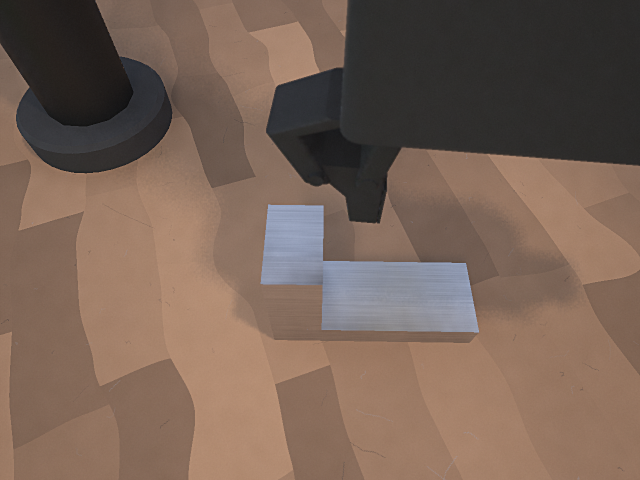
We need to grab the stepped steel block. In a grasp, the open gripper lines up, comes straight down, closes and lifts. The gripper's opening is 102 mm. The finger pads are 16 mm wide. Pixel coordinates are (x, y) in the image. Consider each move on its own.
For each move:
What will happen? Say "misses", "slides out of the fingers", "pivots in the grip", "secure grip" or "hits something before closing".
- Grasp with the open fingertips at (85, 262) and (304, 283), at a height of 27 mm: hits something before closing
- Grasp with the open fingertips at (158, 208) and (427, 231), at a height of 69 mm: misses
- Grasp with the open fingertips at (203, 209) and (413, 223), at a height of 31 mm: misses
